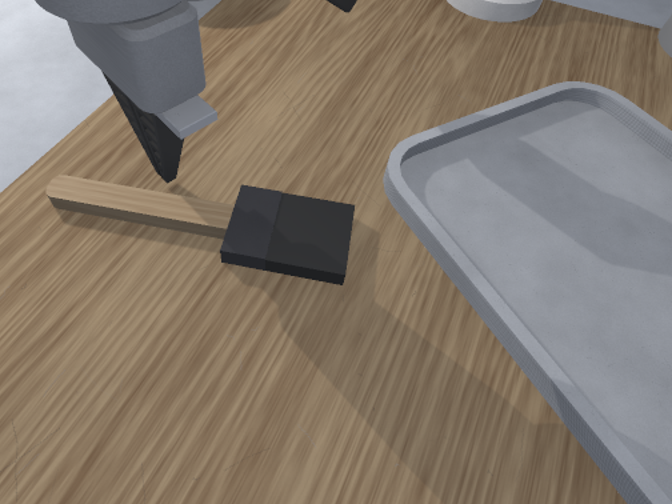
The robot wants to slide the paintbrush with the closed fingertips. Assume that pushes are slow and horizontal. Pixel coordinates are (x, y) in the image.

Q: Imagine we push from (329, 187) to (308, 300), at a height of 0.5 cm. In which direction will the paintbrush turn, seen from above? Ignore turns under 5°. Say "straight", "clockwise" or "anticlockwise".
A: clockwise

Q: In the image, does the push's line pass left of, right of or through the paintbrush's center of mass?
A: Right of it

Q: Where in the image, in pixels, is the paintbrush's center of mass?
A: (228, 221)

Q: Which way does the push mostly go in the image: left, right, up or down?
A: down
